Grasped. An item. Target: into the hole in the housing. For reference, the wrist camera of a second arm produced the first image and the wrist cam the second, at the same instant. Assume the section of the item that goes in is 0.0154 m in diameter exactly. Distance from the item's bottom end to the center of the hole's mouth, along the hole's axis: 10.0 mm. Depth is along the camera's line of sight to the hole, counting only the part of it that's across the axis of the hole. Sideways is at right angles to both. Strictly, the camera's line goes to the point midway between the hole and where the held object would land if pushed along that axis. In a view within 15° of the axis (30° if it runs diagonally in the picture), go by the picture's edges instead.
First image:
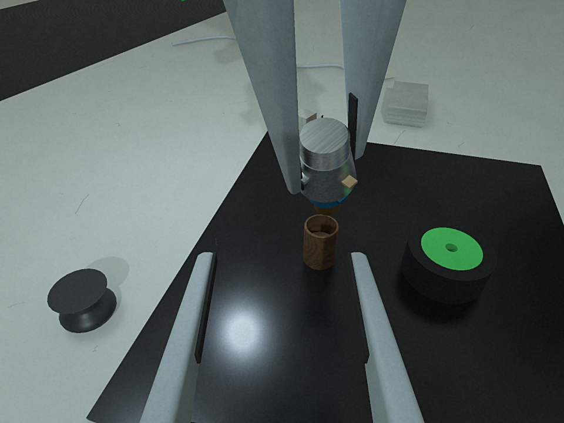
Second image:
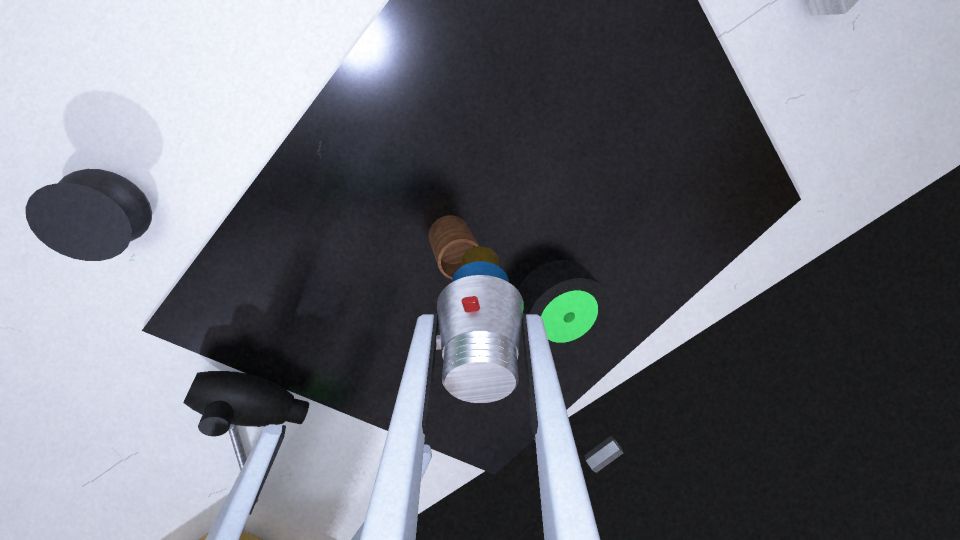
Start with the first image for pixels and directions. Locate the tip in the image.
(327, 204)
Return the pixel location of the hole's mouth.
(321, 225)
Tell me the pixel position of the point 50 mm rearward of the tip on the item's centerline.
(324, 147)
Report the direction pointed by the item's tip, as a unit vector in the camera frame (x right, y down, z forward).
[0.13, 0.52, 0.84]
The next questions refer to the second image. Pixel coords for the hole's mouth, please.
(460, 260)
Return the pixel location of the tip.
(480, 260)
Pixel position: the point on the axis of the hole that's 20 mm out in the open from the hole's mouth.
(471, 283)
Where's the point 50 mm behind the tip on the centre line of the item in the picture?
(480, 360)
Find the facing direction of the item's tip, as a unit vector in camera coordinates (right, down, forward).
[0.00, -0.66, 0.76]
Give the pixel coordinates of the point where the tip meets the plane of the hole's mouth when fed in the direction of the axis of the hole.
(474, 249)
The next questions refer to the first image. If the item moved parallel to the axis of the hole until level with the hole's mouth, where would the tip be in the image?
(326, 217)
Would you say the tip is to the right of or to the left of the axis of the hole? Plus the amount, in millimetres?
Right, 2 mm
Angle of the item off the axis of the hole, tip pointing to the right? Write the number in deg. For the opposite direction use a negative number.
4
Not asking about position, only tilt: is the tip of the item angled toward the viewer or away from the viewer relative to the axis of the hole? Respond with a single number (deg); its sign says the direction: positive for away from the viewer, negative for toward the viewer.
18
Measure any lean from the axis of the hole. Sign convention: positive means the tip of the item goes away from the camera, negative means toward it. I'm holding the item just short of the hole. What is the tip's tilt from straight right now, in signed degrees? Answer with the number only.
18
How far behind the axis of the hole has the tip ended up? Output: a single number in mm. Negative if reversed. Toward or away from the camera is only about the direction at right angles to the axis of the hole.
7
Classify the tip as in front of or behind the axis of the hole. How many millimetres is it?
Behind, 7 mm
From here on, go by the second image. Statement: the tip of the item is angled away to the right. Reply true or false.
true
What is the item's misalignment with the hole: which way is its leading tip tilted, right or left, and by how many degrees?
Right, 18 degrees
